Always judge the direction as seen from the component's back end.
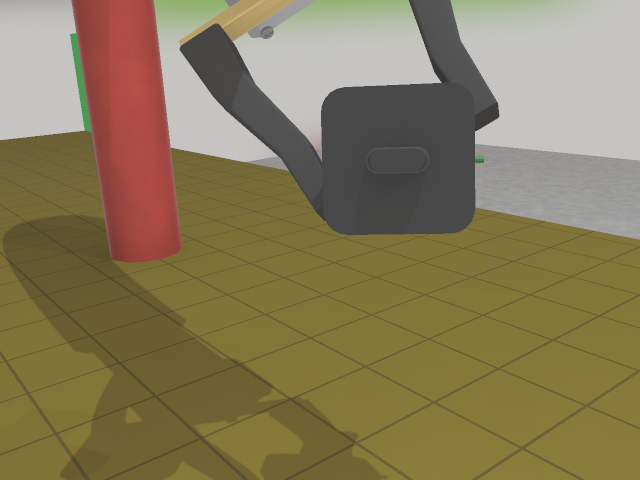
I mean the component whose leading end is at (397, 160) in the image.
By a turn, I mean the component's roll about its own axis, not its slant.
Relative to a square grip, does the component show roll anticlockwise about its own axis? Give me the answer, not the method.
Yes

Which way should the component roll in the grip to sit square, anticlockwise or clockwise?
Clockwise
